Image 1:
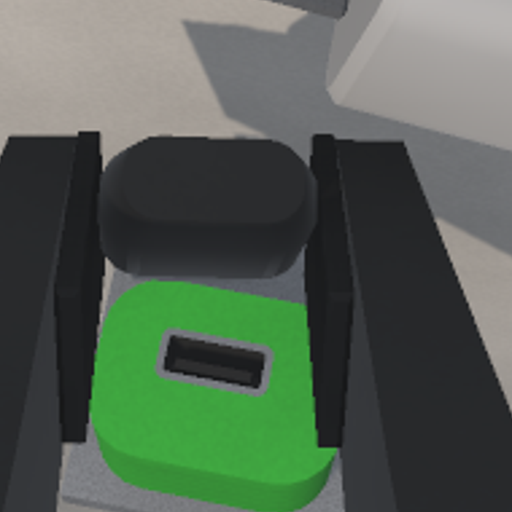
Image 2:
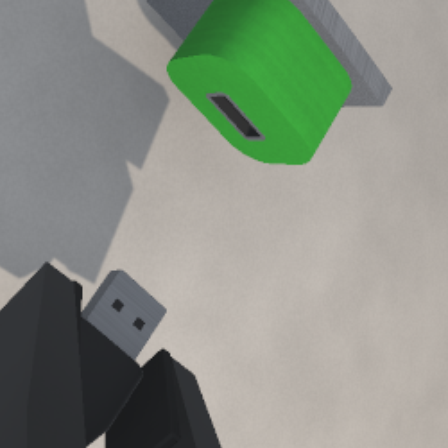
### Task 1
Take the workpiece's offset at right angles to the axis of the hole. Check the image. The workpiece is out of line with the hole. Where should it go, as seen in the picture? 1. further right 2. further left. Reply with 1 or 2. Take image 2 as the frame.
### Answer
2
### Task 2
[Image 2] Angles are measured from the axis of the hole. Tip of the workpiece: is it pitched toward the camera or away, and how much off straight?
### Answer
Away, 9°
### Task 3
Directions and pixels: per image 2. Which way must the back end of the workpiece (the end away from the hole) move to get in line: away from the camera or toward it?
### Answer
Away from the camera
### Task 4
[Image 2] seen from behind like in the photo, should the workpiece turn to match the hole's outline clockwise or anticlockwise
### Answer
clockwise
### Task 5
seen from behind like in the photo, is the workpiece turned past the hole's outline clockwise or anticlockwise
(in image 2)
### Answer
anticlockwise
